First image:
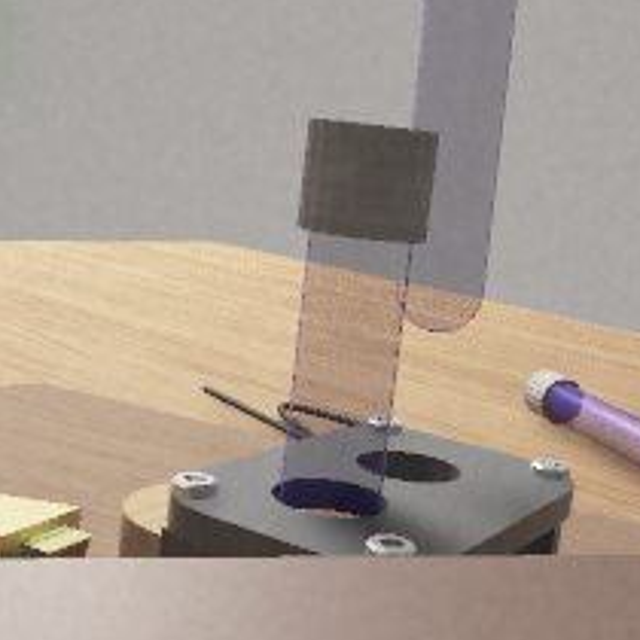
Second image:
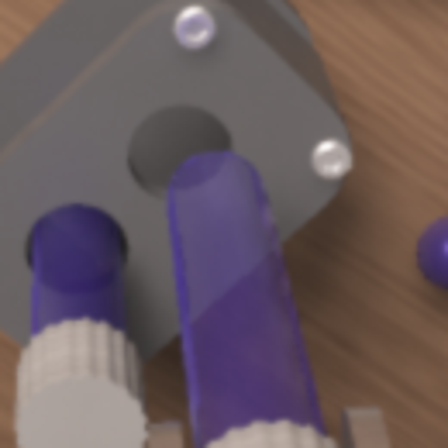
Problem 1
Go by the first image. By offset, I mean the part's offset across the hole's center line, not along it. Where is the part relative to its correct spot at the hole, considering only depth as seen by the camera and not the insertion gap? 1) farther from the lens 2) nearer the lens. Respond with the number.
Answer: 1
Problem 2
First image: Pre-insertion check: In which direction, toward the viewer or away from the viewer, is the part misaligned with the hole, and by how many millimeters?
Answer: Away from the viewer, 5.9 mm
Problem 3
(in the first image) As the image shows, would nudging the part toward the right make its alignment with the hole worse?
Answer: Yes
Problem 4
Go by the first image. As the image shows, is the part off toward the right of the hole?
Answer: Yes
